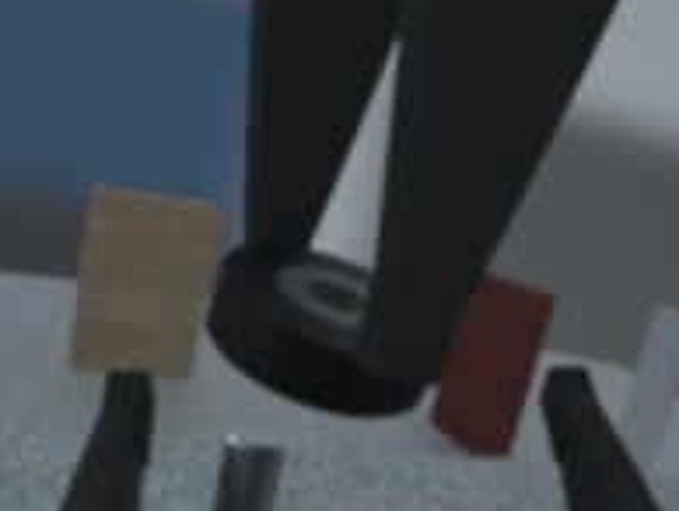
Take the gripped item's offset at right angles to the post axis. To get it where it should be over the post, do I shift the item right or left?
left

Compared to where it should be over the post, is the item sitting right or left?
right

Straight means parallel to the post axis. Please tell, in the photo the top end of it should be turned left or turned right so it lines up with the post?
left

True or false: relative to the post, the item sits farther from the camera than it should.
True

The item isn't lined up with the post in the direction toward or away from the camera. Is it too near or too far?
Too far

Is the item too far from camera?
Yes

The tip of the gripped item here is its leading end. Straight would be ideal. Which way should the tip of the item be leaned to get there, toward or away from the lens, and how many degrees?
Toward the lens, 13°

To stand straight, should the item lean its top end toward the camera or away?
away
